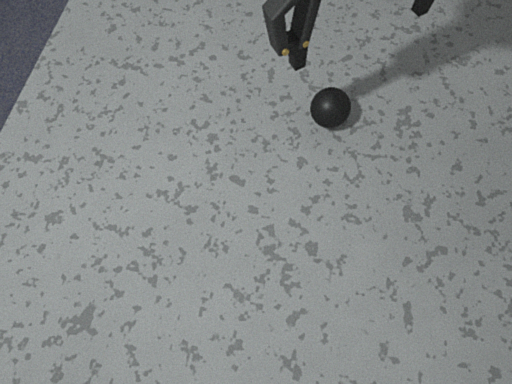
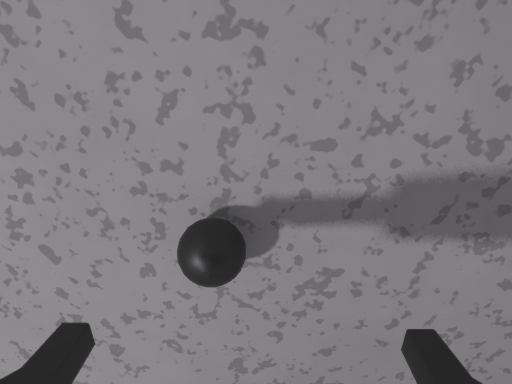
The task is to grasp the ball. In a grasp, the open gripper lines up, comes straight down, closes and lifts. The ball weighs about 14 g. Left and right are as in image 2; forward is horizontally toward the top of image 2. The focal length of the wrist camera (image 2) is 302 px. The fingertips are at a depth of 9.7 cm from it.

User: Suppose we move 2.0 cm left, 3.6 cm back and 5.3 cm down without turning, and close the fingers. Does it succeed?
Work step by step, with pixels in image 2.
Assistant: Open fingertips: (121, 298) and (309, 301)
Their height above the table: 2.5 cm
Way in: clear.
Between the pads: nothing. They close 0.5 cm to the side of it.
Answer: No

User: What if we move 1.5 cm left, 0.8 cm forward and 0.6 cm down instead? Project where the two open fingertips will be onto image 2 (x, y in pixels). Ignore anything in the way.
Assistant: (51, 300) and (353, 305)

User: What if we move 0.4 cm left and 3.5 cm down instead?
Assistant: (125, 265) and (359, 269)

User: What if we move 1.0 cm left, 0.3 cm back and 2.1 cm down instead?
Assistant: (96, 294) and (353, 298)

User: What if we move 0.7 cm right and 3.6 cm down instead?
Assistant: (150, 264) and (382, 268)

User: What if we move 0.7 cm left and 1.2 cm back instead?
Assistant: (78, 358) and (374, 365)
